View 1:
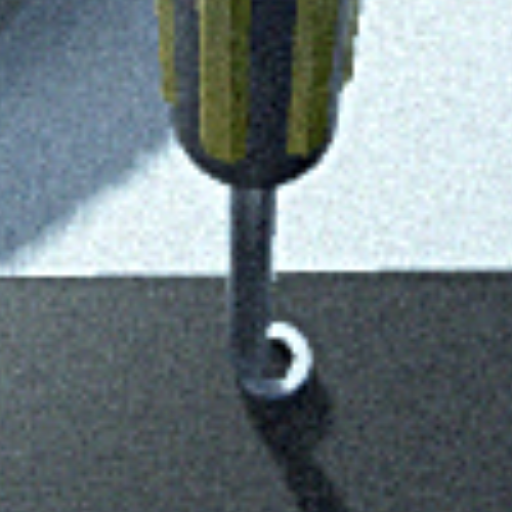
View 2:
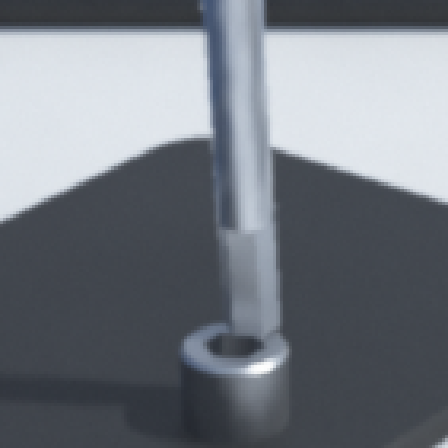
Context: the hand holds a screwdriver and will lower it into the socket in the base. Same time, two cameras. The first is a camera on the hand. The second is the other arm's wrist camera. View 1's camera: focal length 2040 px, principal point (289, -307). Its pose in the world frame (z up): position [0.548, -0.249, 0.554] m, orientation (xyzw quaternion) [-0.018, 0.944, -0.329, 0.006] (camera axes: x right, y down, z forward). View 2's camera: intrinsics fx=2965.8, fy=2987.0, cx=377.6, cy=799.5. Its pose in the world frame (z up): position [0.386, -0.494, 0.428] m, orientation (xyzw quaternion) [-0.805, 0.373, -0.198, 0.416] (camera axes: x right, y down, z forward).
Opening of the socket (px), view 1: (273, 358)
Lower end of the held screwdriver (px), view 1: (247, 362)
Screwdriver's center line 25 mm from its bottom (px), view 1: (250, 285)
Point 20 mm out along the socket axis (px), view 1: (272, 292)
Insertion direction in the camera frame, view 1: [0.00, 0.62, 0.78]
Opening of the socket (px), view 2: (233, 345)
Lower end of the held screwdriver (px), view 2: (252, 328)
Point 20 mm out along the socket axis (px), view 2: (229, 120)
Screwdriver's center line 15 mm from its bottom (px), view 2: (242, 163)
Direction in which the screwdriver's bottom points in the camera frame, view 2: [0.03, 0.82, 0.58]
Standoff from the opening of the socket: 0.0002 m
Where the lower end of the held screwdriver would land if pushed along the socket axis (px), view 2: (252, 330)
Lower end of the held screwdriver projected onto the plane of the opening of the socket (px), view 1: (247, 362)
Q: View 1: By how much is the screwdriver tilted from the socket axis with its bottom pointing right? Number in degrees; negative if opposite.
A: -1
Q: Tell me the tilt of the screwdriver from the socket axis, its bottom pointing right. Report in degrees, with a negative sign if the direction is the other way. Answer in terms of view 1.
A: -1
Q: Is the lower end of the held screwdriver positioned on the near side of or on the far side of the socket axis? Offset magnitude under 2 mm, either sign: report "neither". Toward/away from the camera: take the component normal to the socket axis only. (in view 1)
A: neither
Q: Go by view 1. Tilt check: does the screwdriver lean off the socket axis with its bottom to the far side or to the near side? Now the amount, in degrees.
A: 2° to the far side
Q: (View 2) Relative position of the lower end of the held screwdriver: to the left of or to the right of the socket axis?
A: Right
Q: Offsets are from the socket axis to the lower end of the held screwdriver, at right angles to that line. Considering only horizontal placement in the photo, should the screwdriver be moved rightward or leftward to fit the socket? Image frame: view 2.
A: It should be moved leftward.
